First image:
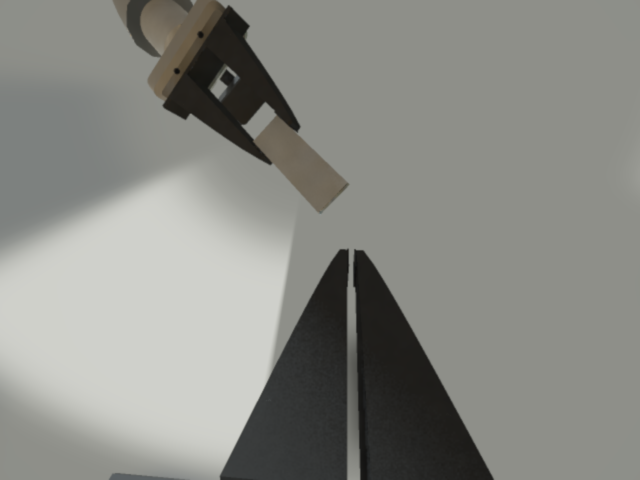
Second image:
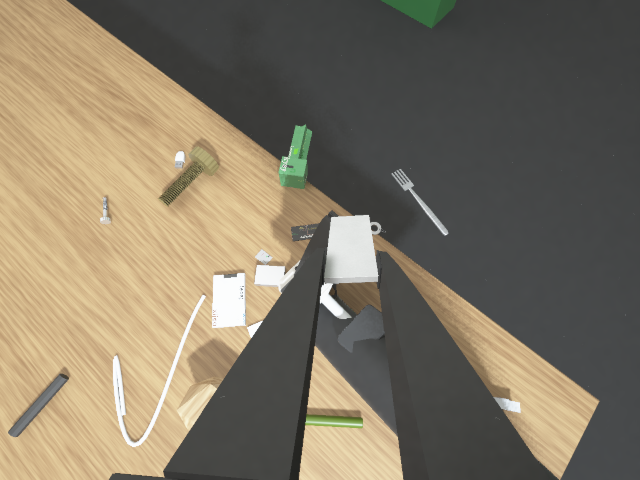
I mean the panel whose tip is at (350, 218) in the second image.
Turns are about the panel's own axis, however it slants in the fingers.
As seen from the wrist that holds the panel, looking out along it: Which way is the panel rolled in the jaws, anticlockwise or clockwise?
anticlockwise
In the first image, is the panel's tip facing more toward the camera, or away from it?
toward
